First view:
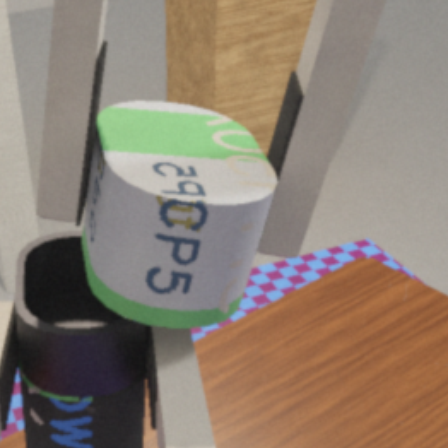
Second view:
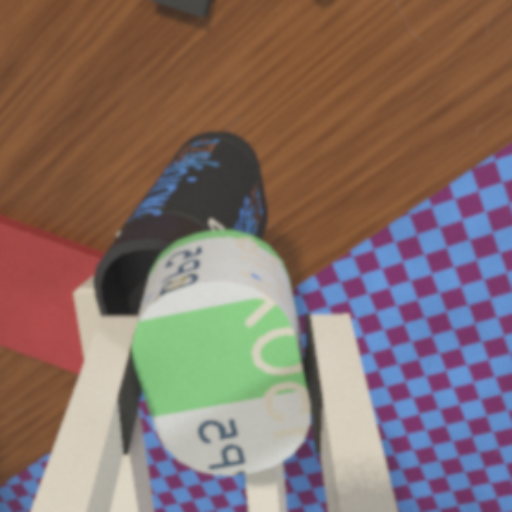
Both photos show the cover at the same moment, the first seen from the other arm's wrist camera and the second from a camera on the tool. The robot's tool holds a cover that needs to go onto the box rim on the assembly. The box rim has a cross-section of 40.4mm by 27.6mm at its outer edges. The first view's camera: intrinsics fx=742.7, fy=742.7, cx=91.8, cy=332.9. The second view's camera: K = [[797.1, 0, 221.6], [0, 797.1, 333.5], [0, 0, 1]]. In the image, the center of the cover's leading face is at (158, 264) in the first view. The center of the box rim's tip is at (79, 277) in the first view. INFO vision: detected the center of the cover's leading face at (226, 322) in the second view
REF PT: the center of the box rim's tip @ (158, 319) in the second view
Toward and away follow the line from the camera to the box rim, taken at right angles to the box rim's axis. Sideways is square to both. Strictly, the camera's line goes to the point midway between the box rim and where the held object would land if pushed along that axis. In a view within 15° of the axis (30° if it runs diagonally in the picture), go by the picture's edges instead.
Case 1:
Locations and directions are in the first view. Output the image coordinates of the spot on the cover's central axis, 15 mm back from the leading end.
(171, 201)
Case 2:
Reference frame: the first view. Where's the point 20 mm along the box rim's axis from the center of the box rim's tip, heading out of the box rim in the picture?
(77, 193)
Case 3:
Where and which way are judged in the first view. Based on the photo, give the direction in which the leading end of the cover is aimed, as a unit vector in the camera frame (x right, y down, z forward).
[-0.12, 0.78, 0.61]
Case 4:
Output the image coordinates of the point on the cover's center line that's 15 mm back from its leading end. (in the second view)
(224, 355)
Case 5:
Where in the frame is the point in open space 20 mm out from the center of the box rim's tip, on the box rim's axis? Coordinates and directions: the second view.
(136, 363)
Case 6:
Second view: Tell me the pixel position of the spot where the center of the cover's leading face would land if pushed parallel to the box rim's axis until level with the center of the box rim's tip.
(228, 316)
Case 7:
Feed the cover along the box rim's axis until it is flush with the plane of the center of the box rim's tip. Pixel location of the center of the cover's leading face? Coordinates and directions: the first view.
(157, 276)
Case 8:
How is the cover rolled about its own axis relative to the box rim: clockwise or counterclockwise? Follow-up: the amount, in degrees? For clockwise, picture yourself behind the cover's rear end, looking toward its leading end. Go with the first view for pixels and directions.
2 degrees counterclockwise
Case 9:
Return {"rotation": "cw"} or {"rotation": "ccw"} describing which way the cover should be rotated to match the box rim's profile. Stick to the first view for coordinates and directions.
{"rotation": "cw"}
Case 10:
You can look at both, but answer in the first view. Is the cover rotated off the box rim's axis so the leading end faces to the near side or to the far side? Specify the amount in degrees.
0 degrees
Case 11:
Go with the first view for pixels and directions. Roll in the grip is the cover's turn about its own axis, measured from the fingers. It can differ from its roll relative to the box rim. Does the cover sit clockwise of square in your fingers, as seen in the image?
No
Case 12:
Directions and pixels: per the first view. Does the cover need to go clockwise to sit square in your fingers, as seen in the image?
Yes
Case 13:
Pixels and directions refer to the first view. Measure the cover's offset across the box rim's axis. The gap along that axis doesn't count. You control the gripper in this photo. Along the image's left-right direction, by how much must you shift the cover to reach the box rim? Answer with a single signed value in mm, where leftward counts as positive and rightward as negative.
+16.8 mm
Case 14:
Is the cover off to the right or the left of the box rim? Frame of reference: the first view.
It's off to the right.
